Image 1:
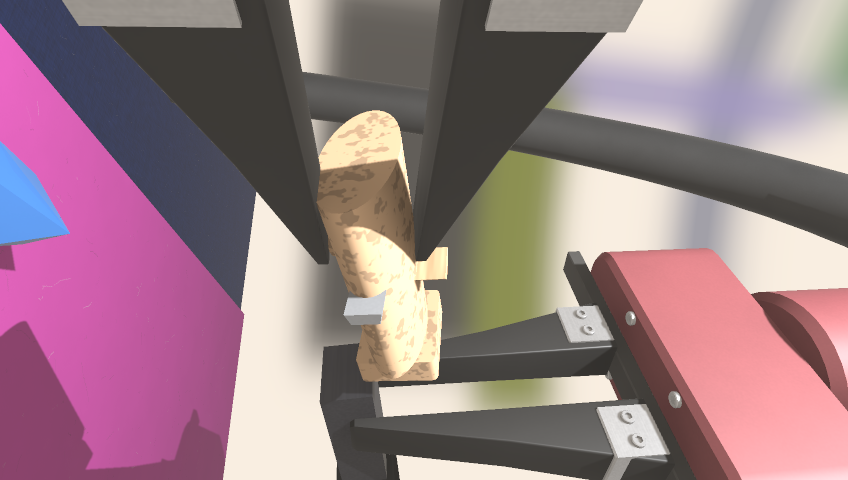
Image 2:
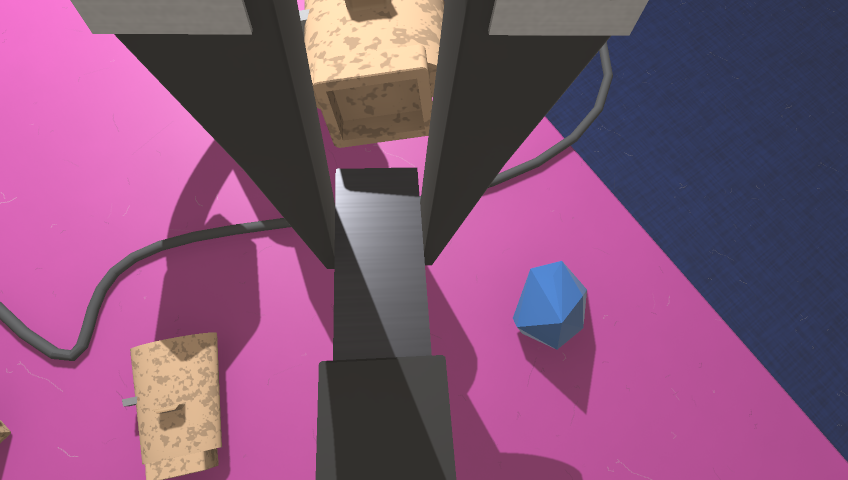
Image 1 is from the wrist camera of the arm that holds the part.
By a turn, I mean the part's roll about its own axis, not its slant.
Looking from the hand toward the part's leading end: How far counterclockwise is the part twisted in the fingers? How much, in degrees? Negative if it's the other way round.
-10
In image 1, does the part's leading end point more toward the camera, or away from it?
Away
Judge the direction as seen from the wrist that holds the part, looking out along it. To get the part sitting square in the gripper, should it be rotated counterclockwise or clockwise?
Counterclockwise
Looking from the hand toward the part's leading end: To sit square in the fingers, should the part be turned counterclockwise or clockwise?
Counterclockwise
